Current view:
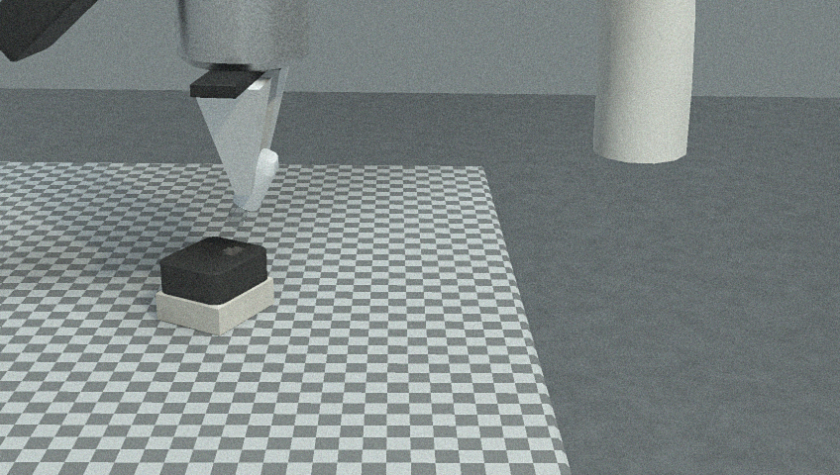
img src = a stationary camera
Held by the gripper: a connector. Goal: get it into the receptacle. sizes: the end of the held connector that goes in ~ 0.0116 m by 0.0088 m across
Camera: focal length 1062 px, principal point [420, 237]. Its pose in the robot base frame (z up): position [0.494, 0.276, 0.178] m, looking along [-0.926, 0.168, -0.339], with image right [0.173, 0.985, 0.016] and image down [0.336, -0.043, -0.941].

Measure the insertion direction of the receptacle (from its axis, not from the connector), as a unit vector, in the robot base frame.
[0.00, 0.00, -1.00]
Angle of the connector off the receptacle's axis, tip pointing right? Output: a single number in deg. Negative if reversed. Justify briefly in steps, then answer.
Tip at [236, 221]
30 mm back along its center line: [257, 178]
If it were straight, that would be at [234, 165]
The difference has a component of 23.0 px right
At about 2.02 px/mm, that's 23.0 / 2.02 = 11.4 mm
Its upper end leans asin(11.4 / 30) = 22° that way, so its tip points left
=> -22
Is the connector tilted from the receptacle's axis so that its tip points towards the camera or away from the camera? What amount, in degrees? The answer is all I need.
Away, 21 degrees
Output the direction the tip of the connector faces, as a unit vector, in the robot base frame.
[-0.33, -0.38, -0.86]
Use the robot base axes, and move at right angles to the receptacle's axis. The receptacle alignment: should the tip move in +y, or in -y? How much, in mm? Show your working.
Move right ≈ -1.9 mm, along [0.00, 1.00, 0.00]
Move away from the camera ≈ -2.7 mm, along [-1.00, 0.00, 0.00]
y: -1.9 × 1.0 + -2.7 × 0.0 = -1.9 mm
=> -y, 1.9 mm
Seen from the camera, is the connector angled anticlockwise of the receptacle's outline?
Yes
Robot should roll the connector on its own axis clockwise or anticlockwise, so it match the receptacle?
clockwise
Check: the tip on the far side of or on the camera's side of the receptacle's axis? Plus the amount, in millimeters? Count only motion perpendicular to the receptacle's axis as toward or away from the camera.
Far side, 2.7 mm
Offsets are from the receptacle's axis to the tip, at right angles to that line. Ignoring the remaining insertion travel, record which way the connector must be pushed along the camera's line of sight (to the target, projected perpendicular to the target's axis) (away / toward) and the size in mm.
Toward, 2.7 mm
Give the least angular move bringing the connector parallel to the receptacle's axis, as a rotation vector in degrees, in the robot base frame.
[23, -20, 0]
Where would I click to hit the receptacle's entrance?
[234, 251]
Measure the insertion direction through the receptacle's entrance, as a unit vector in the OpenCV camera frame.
[-0.02, 0.94, 0.34]
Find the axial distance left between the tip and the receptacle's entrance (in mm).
14.8 mm
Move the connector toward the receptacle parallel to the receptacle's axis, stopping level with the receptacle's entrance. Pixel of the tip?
[237, 249]
